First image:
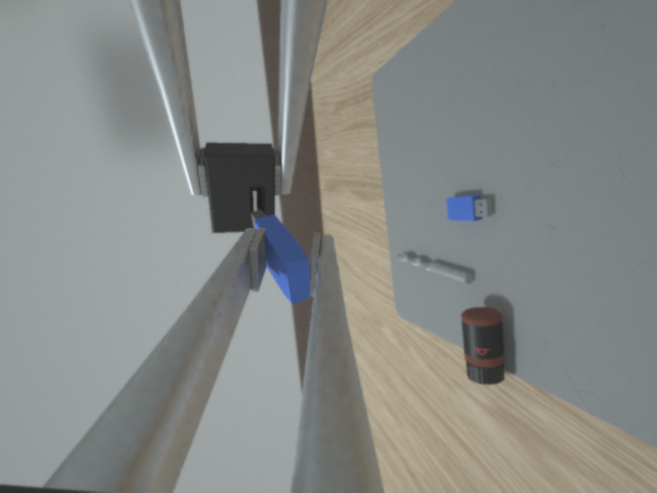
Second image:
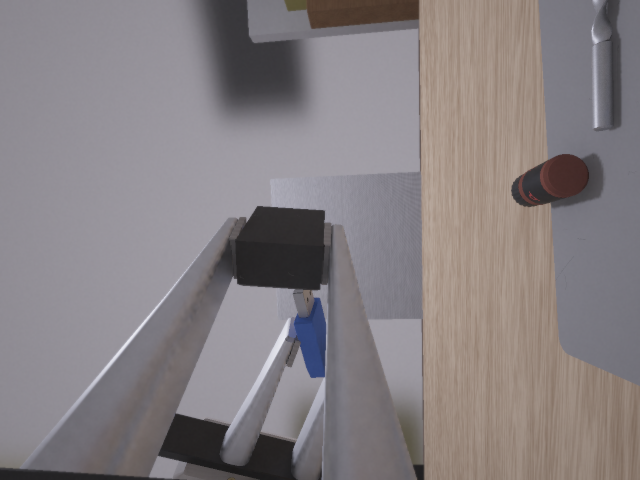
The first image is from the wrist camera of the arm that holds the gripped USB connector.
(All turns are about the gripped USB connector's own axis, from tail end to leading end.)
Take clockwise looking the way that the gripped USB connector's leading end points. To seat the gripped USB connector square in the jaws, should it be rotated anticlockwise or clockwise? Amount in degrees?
clockwise, 8 deg
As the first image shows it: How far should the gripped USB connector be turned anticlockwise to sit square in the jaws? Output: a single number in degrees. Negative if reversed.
-8
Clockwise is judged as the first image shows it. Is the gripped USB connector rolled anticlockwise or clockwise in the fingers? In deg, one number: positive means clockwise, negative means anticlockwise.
-8
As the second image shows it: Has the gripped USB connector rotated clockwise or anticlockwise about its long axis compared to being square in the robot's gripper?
clockwise
